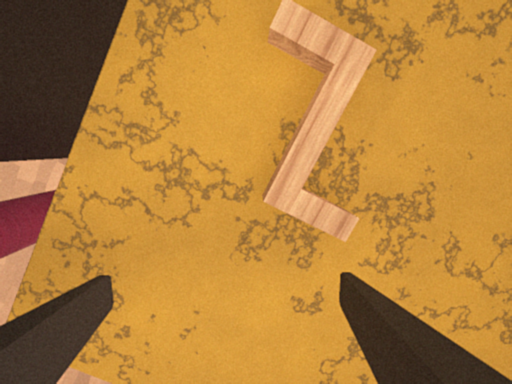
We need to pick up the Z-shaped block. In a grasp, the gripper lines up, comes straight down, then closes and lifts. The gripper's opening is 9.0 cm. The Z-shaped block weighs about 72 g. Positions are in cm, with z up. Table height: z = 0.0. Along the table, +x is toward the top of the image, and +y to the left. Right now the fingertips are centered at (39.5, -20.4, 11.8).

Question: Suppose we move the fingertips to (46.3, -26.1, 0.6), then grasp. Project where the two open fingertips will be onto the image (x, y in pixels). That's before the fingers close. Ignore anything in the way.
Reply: (254, 132) and (367, 131)

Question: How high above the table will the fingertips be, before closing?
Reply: 0.6 cm

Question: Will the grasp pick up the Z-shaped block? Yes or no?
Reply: Yes

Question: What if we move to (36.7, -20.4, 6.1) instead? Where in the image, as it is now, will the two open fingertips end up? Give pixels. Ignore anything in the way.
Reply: (165, 280) and (306, 279)

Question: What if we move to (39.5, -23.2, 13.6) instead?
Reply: (170, 318) and (442, 315)
